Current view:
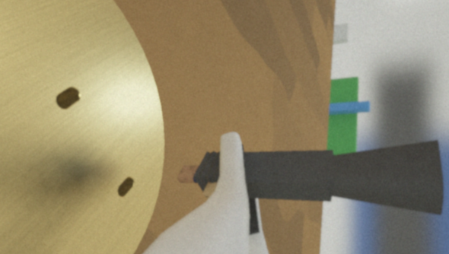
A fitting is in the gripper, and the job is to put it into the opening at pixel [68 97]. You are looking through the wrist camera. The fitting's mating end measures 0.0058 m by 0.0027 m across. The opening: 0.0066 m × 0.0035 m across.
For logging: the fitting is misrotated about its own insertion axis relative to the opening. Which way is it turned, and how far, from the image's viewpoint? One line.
counterclockwise 7 degrees
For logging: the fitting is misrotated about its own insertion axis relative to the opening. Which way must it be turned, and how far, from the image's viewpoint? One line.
clockwise 7 degrees
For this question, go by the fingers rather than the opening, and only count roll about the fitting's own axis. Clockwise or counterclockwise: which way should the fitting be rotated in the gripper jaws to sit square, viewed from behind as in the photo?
Clockwise
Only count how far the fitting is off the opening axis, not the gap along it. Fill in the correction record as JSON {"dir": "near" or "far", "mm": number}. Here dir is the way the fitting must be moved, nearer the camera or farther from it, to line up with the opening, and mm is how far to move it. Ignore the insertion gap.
{"dir": "near", "mm": 24}
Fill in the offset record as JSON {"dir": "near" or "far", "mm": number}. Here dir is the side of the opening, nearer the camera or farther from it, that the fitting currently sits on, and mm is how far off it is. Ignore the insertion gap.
{"dir": "far", "mm": 24}
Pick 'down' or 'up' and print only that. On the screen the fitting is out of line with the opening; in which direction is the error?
down
